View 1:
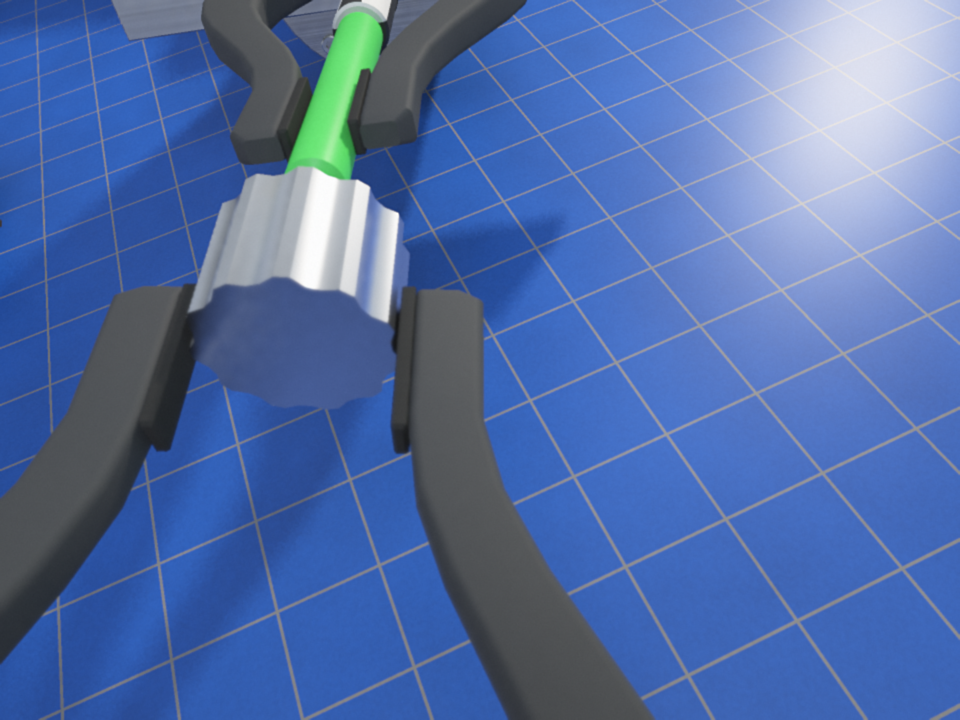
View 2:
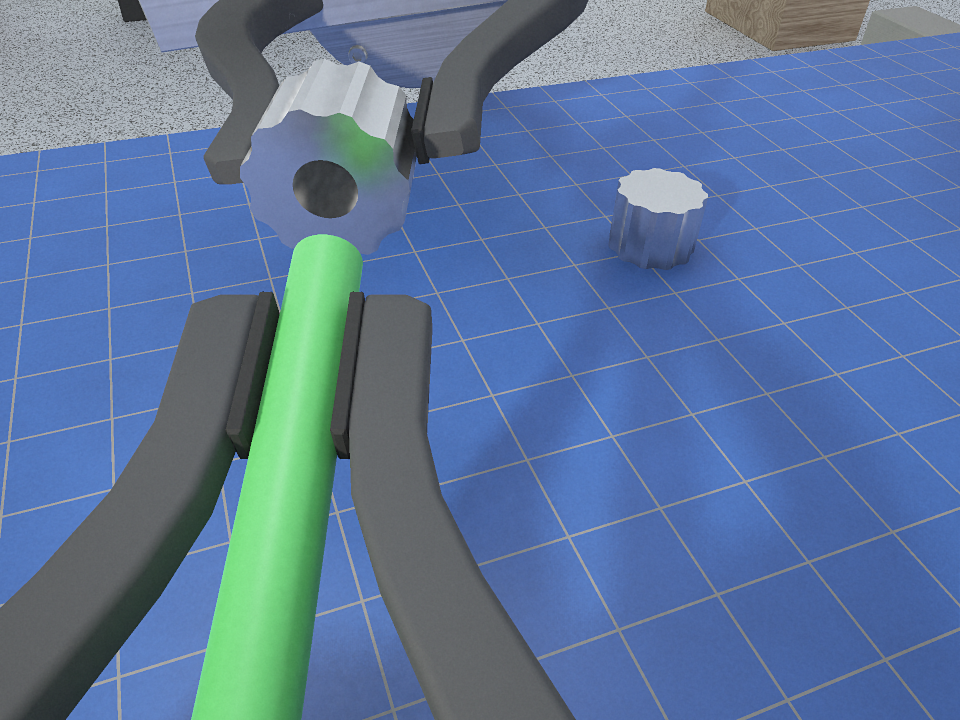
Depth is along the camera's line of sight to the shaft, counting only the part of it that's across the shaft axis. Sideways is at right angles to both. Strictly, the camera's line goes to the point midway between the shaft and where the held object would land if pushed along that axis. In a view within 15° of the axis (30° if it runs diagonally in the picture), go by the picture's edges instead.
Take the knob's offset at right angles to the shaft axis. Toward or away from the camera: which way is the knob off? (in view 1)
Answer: Toward the camera
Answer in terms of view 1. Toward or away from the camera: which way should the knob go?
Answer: Away from the camera
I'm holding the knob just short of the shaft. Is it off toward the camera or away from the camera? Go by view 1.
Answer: It's off toward the camera.
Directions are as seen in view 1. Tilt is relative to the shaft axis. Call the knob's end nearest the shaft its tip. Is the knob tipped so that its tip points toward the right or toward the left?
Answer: Its tip points toward the left.
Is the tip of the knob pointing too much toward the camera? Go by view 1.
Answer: Yes
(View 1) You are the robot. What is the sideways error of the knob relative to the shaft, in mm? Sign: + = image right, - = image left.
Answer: +2 mm
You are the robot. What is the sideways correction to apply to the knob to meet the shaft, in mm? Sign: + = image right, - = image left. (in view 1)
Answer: -2 mm
